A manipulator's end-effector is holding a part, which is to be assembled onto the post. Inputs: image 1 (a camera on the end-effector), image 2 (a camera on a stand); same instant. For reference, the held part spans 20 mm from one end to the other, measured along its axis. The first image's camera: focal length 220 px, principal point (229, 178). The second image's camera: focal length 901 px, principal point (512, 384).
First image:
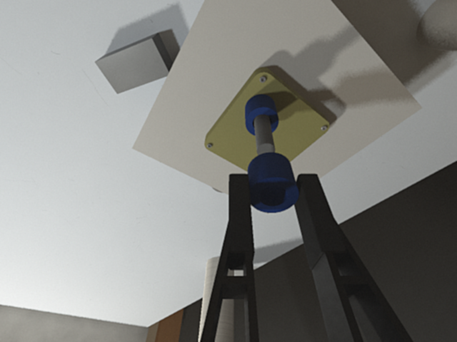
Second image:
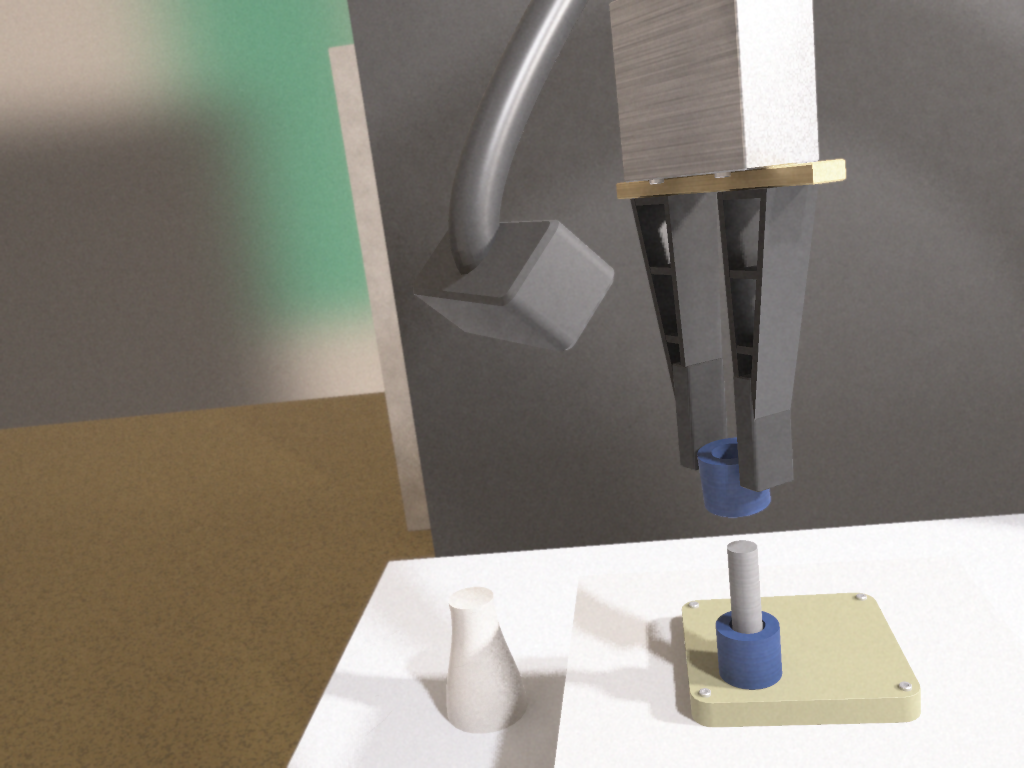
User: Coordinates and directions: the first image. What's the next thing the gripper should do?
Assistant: Tilt the part's rear end 5.5 degrees away from the camera, pivoting on its leading end. Then push it straight on.
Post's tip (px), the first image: (266, 150)
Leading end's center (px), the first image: (269, 170)
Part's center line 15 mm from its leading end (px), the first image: (272, 188)
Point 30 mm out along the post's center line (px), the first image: (271, 187)
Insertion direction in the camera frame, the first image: [0.03, -0.71, 0.71]
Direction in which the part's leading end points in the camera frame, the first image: [0.05, -0.64, 0.77]
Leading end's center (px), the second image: (737, 502)
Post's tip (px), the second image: (742, 546)
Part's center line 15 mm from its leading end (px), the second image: (732, 464)
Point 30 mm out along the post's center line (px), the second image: (737, 469)
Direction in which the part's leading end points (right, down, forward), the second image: [0.20, 0.93, 0.30]
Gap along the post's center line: 17.6 mm
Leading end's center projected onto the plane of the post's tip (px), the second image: (740, 547)
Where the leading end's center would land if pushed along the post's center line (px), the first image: (266, 149)

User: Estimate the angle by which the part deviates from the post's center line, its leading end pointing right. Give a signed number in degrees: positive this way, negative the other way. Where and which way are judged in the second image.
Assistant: 3.4
